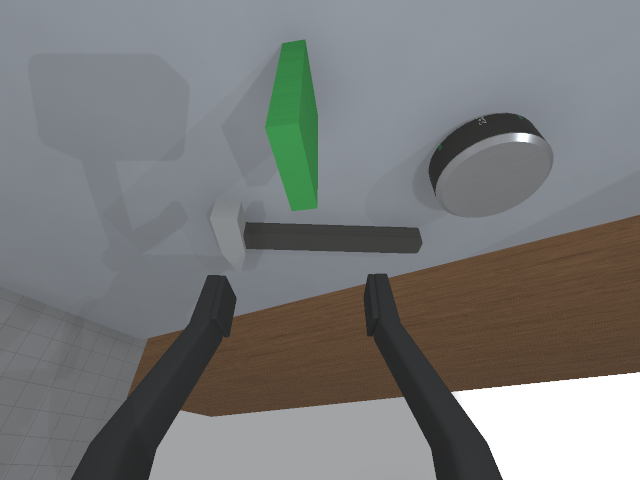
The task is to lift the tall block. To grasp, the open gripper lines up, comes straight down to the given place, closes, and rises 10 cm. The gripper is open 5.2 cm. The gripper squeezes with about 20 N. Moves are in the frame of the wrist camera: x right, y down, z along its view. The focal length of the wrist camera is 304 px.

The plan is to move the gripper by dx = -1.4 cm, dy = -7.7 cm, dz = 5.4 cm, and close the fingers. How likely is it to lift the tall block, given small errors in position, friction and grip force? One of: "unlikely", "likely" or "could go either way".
likely

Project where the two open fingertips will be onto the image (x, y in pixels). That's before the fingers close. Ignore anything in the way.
[235, 137] and [326, 136]

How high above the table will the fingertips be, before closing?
6.5 cm
